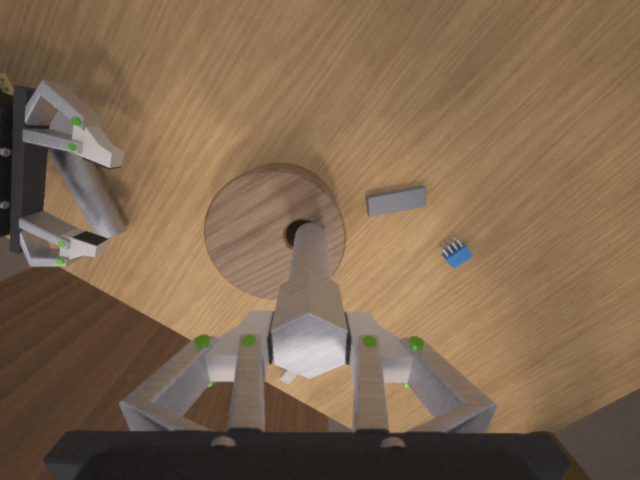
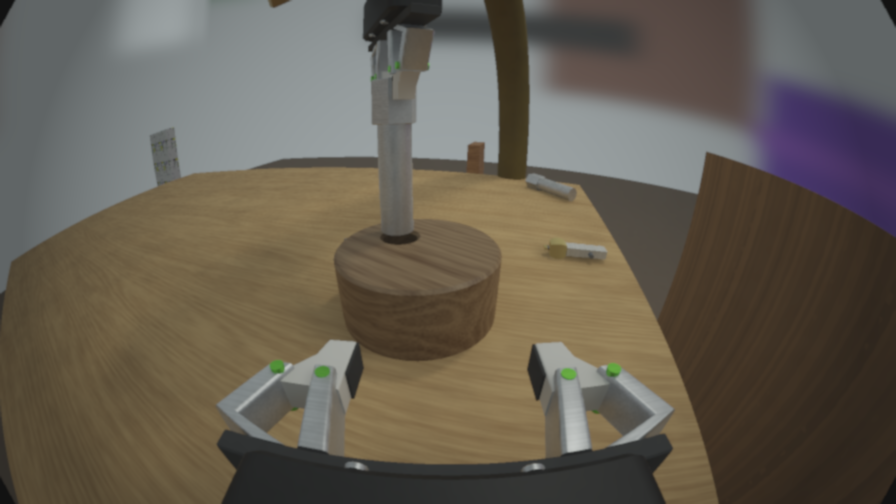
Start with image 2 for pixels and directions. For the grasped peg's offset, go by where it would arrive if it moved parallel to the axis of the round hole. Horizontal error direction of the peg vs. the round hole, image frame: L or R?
L
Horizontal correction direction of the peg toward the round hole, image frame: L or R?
R
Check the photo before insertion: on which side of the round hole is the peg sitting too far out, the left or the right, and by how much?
The left, 1.7 mm
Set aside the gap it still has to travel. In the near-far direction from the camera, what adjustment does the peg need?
Move it nearer the camera.
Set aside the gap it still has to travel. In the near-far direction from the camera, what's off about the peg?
It's too far from the camera.
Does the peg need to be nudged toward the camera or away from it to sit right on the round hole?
Toward it
